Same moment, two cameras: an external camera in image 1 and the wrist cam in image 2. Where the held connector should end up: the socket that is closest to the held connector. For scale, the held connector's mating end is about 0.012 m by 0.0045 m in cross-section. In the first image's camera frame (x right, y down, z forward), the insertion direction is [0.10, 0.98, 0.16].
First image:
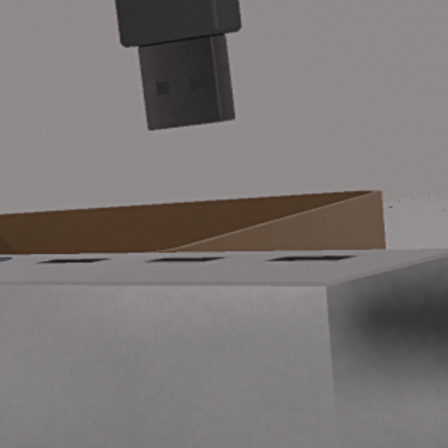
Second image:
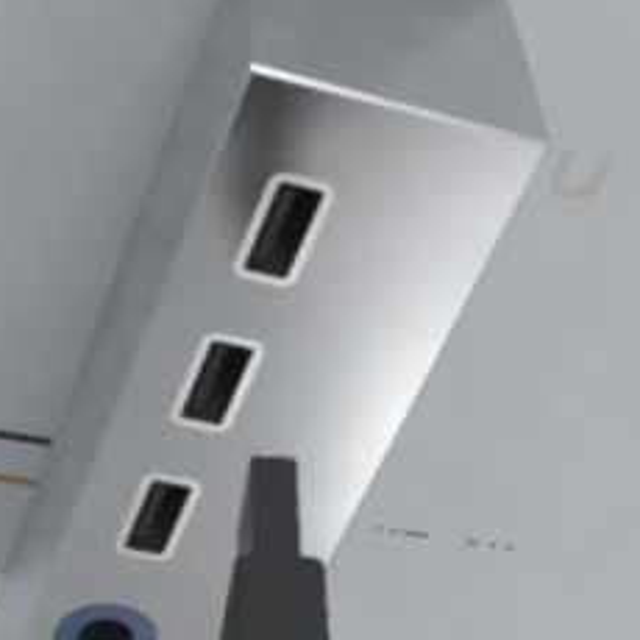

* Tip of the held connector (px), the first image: [191, 125]
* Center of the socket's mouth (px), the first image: [184, 260]
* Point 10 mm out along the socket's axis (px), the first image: [178, 192]
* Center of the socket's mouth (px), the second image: [216, 383]
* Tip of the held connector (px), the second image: [265, 495]
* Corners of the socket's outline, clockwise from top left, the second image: [212, 338], [255, 348], [220, 425], [178, 417]
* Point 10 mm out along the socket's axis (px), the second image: [214, 455]
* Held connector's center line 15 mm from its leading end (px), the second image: [269, 638]
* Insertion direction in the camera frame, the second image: [-0.07, -0.49, 0.87]
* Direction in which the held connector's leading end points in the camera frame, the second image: [-0.08, -0.52, 0.85]
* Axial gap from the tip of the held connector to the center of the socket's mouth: 19.6 mm
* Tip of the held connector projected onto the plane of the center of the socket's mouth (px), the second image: [264, 348]
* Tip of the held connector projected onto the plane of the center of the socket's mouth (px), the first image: [203, 262]

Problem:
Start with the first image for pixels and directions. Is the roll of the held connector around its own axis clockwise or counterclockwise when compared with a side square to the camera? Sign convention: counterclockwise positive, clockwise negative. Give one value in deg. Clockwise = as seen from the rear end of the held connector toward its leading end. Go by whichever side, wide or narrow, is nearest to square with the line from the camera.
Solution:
-29

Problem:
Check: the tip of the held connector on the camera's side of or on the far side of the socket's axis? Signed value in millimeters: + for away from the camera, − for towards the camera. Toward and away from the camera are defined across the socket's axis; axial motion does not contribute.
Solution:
-6.8

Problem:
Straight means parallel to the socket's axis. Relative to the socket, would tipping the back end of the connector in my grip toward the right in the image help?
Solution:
Yes

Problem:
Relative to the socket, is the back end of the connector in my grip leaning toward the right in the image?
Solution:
No

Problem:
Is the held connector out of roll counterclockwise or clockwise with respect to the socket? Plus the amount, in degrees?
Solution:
Counterclockwise, 11°

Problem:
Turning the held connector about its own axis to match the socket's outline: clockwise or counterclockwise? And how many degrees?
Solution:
Clockwise, 11°

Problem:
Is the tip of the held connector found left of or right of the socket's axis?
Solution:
Right

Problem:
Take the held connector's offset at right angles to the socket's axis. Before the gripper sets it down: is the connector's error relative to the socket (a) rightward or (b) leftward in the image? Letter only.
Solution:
a

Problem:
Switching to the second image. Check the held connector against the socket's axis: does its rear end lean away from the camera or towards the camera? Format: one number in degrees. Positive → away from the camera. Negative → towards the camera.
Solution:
2
